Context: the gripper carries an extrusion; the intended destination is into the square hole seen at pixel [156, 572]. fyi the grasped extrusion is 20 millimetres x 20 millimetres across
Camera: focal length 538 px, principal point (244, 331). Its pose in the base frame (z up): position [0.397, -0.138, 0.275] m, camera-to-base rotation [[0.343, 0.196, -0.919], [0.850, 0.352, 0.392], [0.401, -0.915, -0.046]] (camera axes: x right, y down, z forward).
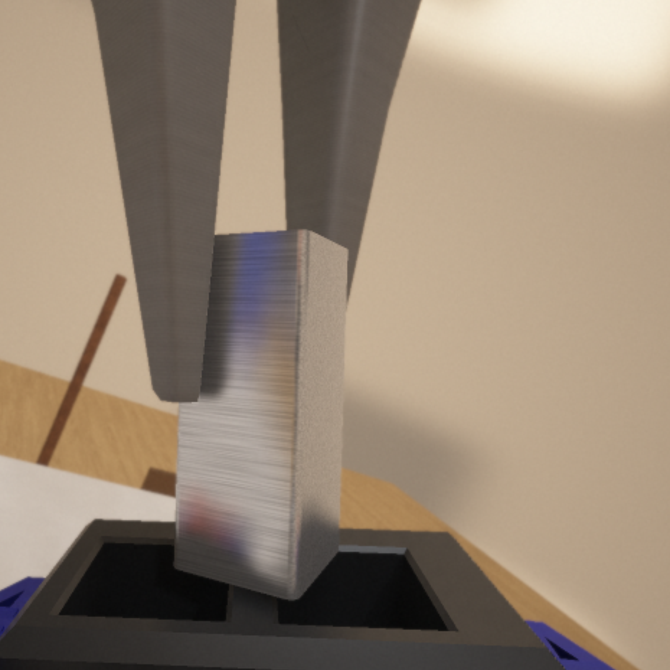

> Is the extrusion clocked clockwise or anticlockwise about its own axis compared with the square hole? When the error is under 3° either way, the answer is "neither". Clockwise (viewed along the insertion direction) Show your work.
Across its tip, its midline runs from (205, 543) to (321, 572)
Matched to the square hole, that would run from (195, 554) to (324, 559)
So it's rolled about 26° clockwise
Answer: clockwise
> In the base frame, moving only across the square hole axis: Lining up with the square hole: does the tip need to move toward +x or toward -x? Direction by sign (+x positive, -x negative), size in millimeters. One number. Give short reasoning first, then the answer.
Move to the right ≈ -15.6 mm, along [0.30, 0.88, 0.37]
Move further from the camera ≈ -3.2 mm, along [-0.94, 0.33, -0.02]
x: -15.6 × 0.3 + -3.2 × -0.94 = -1.7 mm
Answer: -1.7
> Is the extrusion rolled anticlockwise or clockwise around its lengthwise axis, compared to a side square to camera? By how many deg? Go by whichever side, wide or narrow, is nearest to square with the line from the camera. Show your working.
Across its tip, its midline runs from (205, 543) to (321, 572)
Square to the camera, that would run from (196, 554) to (324, 560)
So it's rolled about 25° clockwise
Answer: clockwise, 25°
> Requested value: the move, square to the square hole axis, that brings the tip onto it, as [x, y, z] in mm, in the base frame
[-1.7, -14.8, -5.8]
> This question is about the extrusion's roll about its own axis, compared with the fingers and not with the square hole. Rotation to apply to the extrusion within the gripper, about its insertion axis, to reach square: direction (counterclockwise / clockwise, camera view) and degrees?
clockwise, 20°
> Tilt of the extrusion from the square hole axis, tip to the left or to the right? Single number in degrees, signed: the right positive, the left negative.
0
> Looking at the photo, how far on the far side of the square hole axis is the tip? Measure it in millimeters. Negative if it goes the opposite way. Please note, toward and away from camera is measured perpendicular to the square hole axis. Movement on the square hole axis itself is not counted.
+3.2
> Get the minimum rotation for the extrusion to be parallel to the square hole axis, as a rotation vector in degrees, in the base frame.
[1, 2, 1]
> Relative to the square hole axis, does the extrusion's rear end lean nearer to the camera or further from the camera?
further
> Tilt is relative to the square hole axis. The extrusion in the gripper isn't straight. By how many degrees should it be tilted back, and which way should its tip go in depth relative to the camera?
2°, tip away from the camera
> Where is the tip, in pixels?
(259, 557)
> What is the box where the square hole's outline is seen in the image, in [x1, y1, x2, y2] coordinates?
[56, 538, 233, 618]
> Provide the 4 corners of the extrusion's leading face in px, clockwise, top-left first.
(169, 567), (233, 524), (341, 548), (296, 602)
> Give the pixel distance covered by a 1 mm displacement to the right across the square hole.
6.8
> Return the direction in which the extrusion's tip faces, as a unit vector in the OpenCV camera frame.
[-0.03, 1.00, 0.01]
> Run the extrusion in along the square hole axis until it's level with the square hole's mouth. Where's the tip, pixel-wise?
(259, 562)
